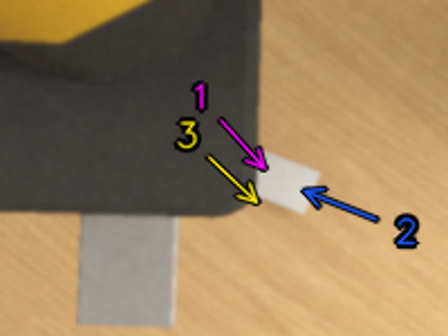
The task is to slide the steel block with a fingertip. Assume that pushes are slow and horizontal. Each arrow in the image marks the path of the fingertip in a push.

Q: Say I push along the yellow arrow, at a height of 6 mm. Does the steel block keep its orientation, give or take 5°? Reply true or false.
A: false
